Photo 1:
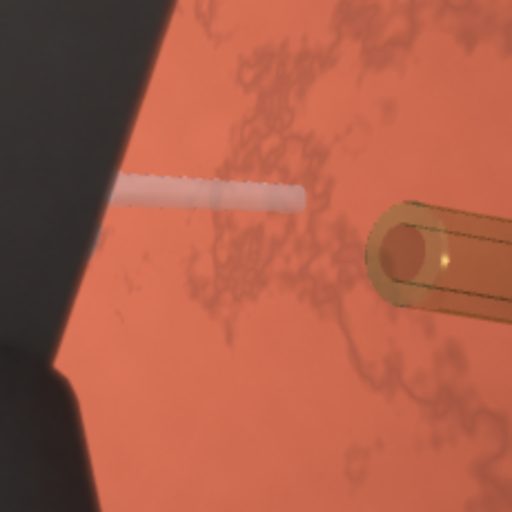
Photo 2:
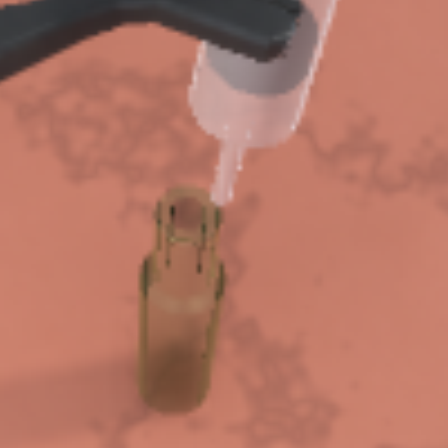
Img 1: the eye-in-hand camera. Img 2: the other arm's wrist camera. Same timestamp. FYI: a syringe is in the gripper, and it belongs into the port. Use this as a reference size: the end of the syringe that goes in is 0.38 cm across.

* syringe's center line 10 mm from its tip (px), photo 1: (209, 194)
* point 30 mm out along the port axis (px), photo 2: (196, 126)
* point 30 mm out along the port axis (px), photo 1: (149, 208)

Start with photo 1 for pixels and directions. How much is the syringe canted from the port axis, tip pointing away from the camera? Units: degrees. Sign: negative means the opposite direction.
-9

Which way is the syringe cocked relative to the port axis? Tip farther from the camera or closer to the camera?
closer
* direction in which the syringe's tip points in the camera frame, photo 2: [-0.12, 0.48, 0.87]

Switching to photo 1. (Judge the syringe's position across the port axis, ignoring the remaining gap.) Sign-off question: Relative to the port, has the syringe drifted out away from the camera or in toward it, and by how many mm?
Out away from the camera, 4 mm
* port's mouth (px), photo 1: (401, 253)

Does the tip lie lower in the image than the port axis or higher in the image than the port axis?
higher
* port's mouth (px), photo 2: (188, 213)
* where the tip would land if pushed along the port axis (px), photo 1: (382, 214)
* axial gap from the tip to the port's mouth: 10 mm
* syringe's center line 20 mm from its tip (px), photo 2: (240, 121)
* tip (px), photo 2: (220, 198)
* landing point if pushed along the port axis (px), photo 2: (216, 226)

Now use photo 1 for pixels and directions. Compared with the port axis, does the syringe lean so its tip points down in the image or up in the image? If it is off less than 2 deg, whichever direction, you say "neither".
up

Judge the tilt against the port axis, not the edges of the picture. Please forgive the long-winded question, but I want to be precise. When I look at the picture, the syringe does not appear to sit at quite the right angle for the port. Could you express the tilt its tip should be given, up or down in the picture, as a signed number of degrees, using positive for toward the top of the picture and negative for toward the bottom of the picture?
-7°
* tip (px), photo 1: (299, 199)
